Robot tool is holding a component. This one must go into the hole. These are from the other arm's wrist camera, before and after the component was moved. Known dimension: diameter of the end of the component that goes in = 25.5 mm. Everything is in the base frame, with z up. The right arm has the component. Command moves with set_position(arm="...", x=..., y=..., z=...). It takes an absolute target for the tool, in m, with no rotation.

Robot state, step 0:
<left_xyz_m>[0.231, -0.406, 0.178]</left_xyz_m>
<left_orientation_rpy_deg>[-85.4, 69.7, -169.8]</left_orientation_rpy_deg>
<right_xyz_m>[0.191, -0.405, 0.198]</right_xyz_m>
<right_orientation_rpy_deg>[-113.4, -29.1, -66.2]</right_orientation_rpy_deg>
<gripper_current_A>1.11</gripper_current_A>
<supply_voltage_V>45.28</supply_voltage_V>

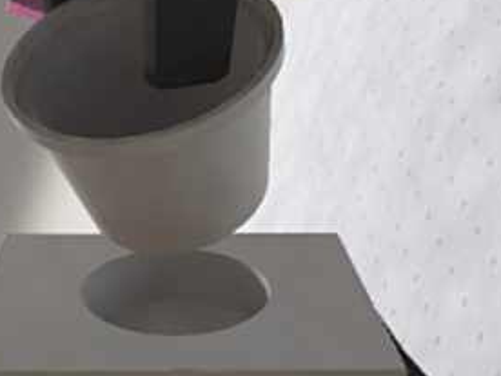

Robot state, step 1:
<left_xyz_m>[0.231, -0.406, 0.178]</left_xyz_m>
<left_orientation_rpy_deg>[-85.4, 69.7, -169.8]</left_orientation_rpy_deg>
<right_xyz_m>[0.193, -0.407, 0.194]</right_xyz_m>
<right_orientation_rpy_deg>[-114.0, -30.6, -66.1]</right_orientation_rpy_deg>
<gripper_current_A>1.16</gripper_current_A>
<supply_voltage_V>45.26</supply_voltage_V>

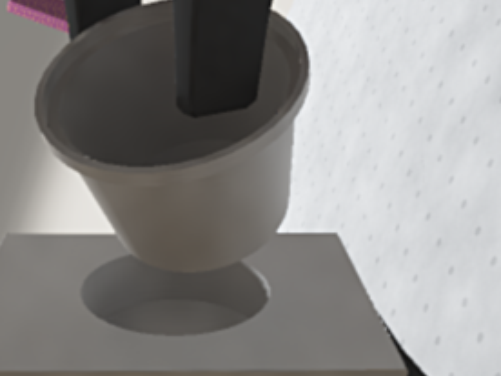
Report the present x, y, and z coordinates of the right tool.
[0.193, -0.407, 0.194]
